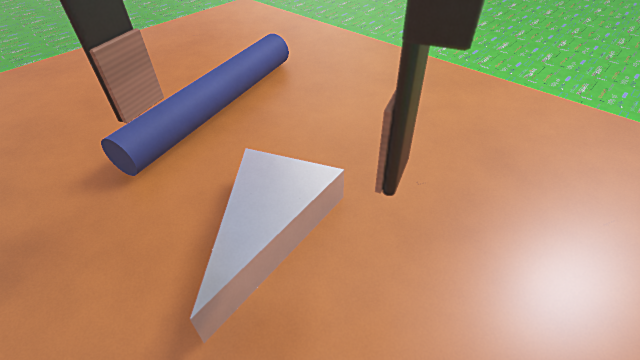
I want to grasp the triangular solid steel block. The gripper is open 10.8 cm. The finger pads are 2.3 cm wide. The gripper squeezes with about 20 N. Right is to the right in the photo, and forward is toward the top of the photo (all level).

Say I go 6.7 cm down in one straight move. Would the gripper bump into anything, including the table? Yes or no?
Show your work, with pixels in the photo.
Path of the gripper's tip: (251, 137) to (271, 241)
Height above the table: 5.7 cm to -1.1 cm
After 5.7 cm, a finger hits the table at (167, 212).
Answer: Yes
